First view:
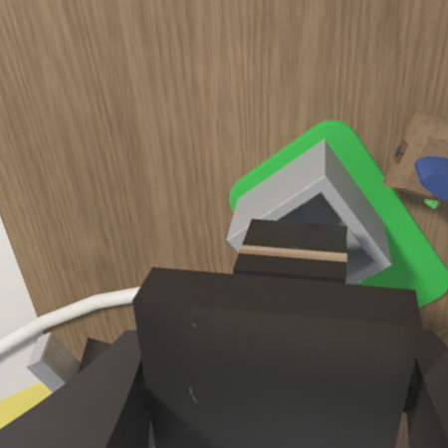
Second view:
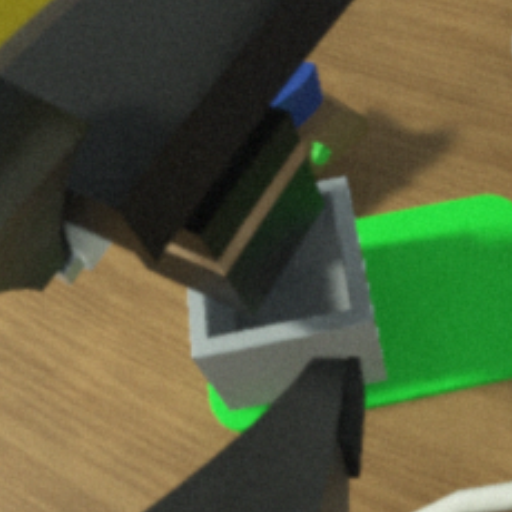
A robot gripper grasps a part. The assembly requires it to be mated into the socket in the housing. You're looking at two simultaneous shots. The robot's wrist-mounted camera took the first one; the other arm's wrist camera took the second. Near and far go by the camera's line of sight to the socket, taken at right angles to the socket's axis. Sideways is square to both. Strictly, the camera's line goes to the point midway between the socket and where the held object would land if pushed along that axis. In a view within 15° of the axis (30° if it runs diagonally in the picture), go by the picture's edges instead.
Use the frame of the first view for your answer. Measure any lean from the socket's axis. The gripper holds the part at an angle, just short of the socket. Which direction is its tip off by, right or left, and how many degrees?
Right, 3 degrees

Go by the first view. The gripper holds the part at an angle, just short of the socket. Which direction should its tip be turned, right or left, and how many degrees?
Left, 3 degrees

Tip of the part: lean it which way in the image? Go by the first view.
Left

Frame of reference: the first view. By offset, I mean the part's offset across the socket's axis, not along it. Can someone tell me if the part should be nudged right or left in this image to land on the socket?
It should be nudged right.

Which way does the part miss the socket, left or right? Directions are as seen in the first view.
left

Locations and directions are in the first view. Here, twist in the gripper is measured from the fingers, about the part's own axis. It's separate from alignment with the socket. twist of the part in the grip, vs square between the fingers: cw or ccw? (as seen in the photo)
cw

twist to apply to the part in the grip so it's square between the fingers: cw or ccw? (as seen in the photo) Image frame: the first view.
ccw

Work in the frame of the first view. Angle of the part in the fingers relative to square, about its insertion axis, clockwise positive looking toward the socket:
+2°

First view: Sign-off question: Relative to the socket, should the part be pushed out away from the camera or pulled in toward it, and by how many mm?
Out away from the camera, 3.9 mm

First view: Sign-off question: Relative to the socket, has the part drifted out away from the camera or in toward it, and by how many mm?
In toward the camera, 3.9 mm

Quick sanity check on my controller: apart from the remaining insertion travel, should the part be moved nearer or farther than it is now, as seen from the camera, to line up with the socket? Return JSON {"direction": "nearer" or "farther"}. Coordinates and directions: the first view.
{"direction": "farther"}

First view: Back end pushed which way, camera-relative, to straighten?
Away from the camera.

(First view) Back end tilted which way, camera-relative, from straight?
Toward the camera.
